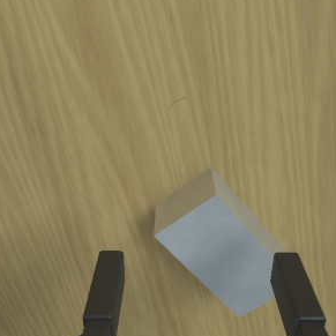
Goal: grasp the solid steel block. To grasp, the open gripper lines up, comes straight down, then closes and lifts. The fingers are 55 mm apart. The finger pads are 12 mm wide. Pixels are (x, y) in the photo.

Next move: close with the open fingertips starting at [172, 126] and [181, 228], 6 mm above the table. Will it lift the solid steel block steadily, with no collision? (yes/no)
no
